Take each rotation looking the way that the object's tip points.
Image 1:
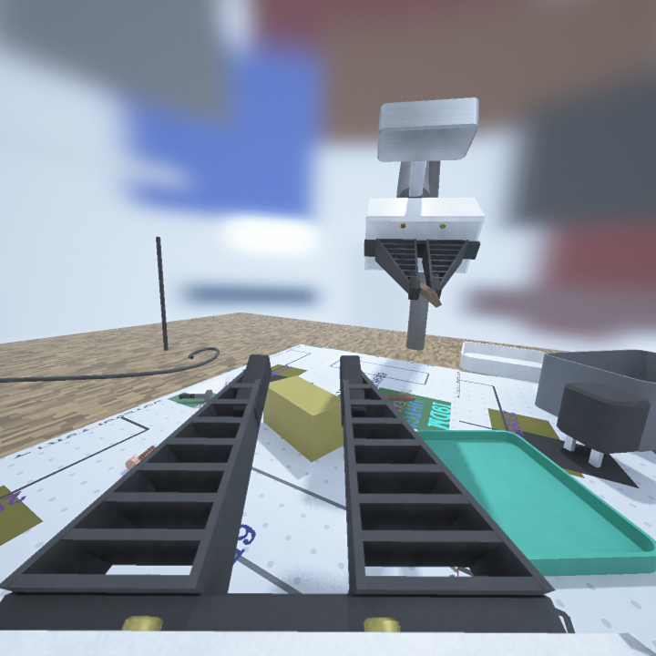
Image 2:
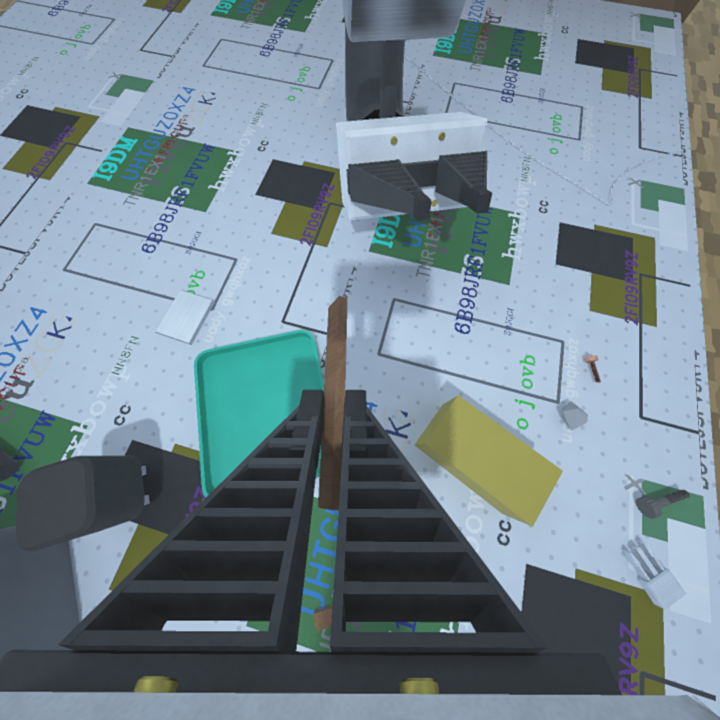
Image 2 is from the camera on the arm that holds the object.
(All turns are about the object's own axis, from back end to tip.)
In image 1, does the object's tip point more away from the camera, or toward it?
Toward
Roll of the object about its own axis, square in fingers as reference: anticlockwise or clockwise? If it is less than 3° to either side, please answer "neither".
Clockwise
